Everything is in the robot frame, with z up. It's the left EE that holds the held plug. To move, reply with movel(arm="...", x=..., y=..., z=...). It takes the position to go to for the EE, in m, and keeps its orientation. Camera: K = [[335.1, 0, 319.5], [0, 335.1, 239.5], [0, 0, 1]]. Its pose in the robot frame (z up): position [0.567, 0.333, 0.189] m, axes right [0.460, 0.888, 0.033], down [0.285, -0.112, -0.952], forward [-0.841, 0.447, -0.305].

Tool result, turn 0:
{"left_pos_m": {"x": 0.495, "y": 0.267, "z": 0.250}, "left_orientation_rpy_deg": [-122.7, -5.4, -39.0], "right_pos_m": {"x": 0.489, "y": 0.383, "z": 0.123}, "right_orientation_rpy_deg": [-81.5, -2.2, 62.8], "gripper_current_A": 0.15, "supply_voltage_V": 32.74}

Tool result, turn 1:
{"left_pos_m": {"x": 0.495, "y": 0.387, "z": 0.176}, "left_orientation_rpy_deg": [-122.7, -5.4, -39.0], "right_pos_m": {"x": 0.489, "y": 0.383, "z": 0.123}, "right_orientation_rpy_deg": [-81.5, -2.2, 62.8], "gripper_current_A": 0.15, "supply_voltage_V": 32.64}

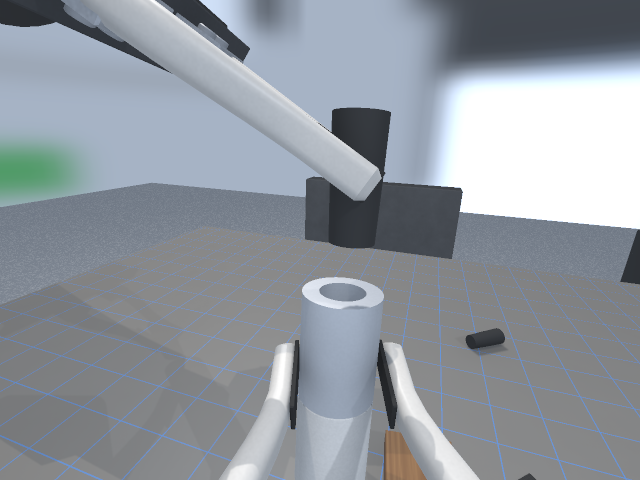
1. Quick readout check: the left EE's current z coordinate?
0.176
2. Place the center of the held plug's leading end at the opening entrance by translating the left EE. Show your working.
Now at {"x": 0.495, "y": 0.387, "z": 0.176}
Move by {"x": -0.004, "y": 0.001, "z": -0.017}
x: 0.495 - 0.004 = 0.491
y: 0.387 + 0.001 = 0.388
z: 0.176 - 0.017 = 0.159
=> movel(arm="left", x=0.491, y=0.388, z=0.159)
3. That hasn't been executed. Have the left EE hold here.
movel(arm="left", x=0.495, y=0.387, z=0.176)
